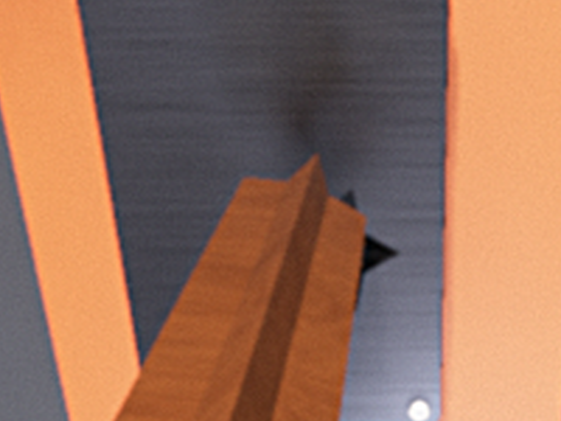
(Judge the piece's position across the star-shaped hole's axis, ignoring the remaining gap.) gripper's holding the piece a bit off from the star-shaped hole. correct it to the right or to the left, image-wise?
to the right
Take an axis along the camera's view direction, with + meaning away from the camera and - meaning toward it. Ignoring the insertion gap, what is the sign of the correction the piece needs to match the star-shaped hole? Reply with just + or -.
+
